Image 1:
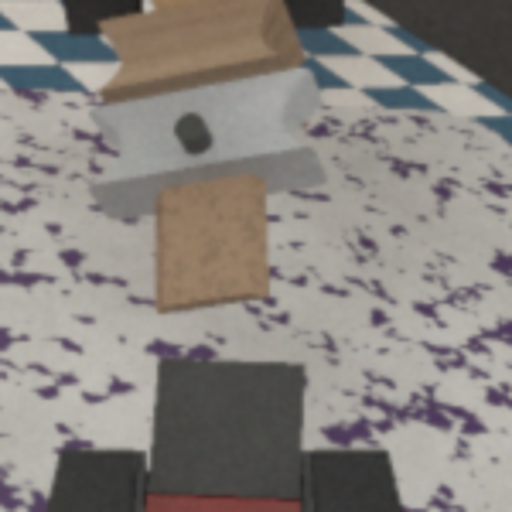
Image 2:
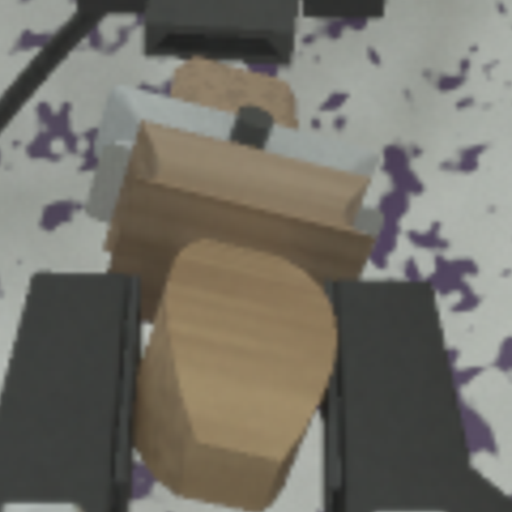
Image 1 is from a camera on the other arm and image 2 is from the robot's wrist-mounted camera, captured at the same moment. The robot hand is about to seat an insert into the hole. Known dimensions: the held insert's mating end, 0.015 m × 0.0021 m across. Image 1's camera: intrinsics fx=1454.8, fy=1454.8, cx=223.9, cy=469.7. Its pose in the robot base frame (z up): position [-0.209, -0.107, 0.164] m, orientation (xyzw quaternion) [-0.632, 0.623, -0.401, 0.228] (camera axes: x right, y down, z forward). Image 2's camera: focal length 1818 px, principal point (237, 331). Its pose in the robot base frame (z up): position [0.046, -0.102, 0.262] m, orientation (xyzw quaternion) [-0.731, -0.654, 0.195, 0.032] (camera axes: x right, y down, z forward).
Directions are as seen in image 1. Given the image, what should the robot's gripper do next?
Tilt the insert's rear end 5° right and 4° away from the camera, pivoting on its leading end. Roll it 15° counterclockwise, as seen from its rear end. Shift the insert 3.3 mm right and 1.3 mm away from the camera. Then guide it straight in.
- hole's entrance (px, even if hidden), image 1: (231, 369)
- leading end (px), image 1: (210, 303)
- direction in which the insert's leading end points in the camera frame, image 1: [0.02, 0.94, -0.34]
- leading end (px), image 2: (238, 75)
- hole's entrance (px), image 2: (217, 44)
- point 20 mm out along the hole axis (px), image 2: (200, 142)
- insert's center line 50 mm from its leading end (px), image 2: (231, 342)
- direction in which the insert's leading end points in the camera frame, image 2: [0.01, -0.62, 0.79]
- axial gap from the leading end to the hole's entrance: 8.5 mm
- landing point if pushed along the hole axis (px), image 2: (244, 35)
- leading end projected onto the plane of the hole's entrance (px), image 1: (205, 363)
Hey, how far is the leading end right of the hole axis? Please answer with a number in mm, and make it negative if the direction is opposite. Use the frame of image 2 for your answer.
3.0
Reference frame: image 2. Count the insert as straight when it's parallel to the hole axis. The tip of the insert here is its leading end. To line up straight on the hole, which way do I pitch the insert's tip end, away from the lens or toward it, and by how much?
Toward the lens, 5°
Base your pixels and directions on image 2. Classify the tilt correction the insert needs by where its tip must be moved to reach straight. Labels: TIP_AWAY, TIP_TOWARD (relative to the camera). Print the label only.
TIP_TOWARD
